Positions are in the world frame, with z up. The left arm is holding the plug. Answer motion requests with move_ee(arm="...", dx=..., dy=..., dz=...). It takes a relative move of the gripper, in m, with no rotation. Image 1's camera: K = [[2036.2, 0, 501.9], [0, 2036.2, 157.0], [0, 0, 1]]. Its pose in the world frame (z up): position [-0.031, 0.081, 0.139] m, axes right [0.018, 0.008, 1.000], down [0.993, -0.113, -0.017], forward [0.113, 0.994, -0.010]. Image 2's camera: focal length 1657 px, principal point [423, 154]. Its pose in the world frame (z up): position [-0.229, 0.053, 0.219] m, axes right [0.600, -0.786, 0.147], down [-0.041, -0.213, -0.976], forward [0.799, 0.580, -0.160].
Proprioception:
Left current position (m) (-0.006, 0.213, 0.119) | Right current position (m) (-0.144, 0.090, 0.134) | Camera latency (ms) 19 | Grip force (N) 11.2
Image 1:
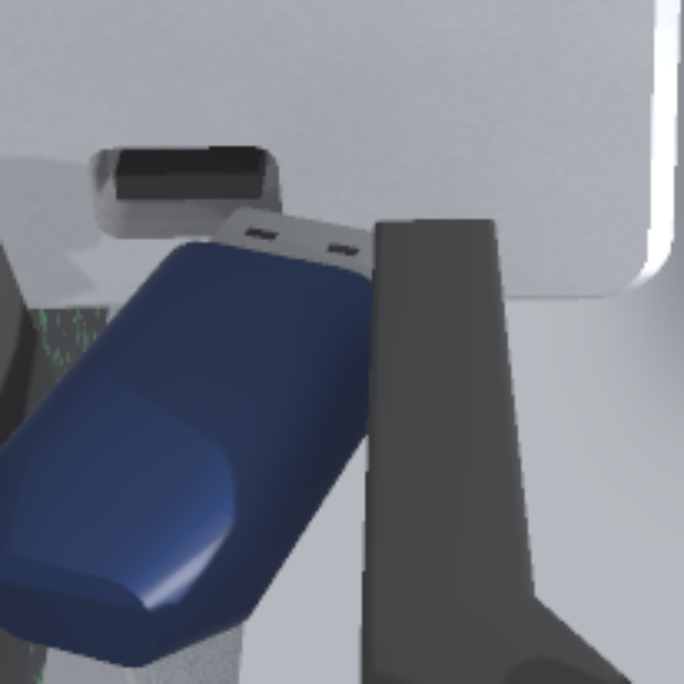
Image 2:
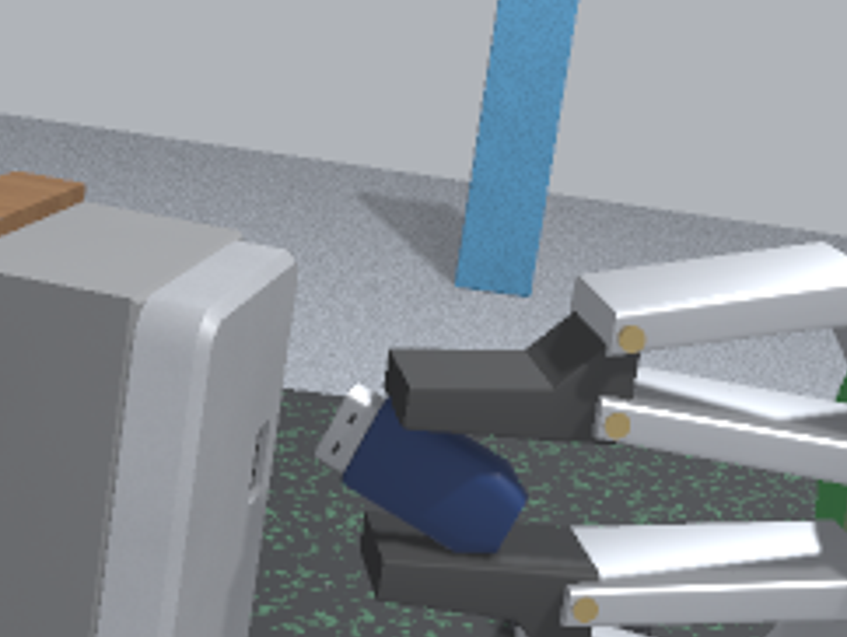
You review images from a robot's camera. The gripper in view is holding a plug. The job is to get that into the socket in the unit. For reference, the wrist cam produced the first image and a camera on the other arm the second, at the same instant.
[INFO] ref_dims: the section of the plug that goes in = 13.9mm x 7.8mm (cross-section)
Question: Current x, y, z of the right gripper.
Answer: (-0.144, 0.090, 0.134)
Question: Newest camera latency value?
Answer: 19 ms
